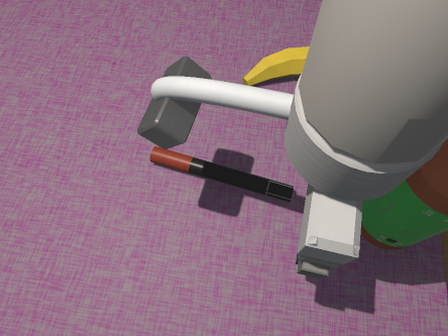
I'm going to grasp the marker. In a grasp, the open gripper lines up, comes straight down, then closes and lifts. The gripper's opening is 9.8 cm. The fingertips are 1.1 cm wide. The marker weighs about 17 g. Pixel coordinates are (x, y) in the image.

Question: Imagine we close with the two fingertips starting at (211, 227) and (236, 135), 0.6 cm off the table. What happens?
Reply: It's held firmly, and lifts cleanly.
